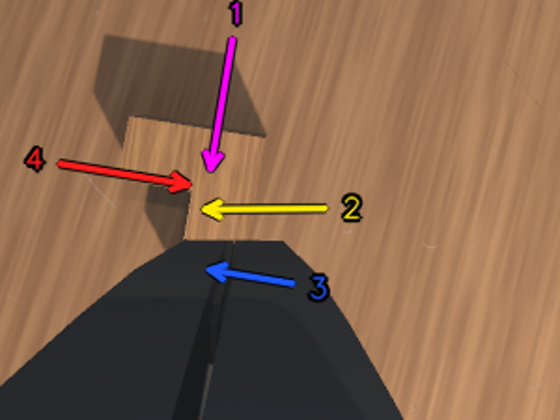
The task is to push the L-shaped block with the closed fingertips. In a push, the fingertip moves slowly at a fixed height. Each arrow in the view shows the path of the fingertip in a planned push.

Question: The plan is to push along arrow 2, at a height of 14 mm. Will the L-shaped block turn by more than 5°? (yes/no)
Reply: yes
